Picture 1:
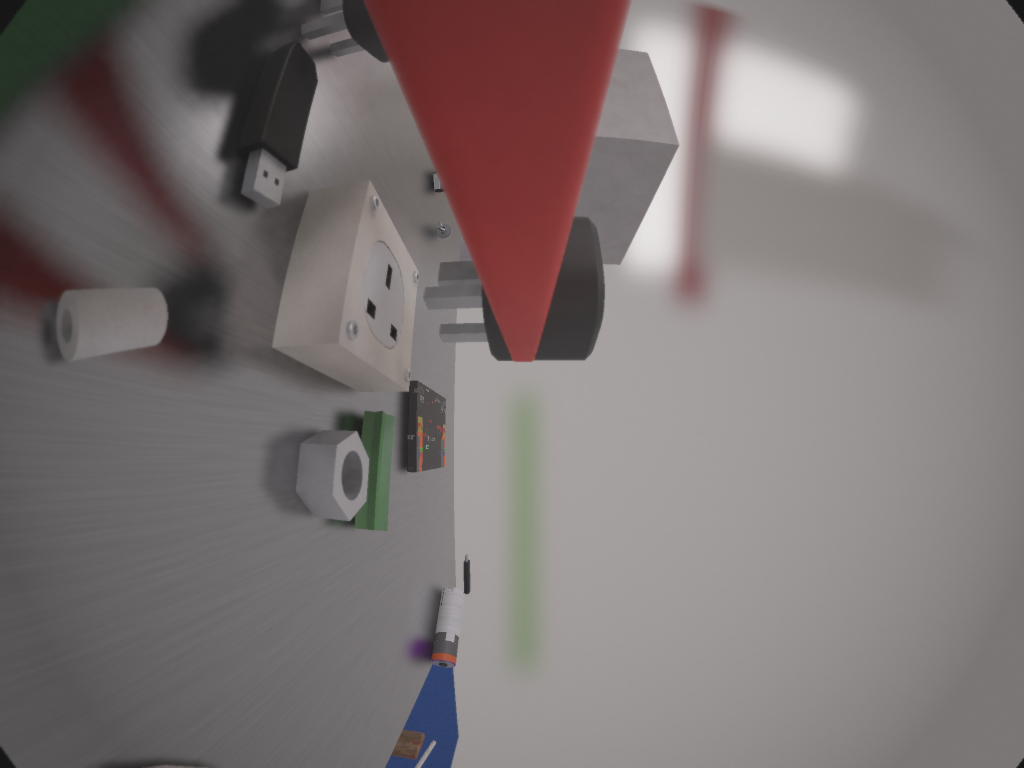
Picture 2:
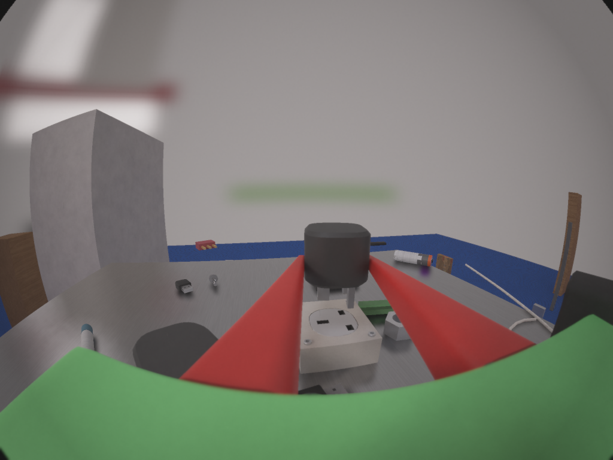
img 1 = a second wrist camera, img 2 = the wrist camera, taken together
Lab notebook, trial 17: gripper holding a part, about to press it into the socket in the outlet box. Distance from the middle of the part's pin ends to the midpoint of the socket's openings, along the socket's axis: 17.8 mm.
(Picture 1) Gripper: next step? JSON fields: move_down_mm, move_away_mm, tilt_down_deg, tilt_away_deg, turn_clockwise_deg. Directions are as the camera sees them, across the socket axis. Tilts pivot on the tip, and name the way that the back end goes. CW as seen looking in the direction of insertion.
{"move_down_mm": 0.1, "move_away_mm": 0.0, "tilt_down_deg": 0, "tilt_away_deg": 0, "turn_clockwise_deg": -9}
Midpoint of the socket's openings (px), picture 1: (386, 296)
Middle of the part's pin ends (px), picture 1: (436, 293)
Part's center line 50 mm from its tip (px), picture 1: (588, 290)
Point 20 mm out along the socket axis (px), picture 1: (442, 292)
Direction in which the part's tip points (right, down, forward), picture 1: [-1.00, 0.01, 0.03]
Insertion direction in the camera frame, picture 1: [-1.00, 0.00, 0.03]
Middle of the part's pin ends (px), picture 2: (333, 299)
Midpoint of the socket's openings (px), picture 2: (333, 321)
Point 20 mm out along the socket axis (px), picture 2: (334, 296)
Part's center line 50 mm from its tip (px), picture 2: (336, 228)
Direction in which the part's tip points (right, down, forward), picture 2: [0.00, 0.98, 0.19]
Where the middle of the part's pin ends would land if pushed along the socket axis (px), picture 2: (332, 321)
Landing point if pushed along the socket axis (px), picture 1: (386, 295)
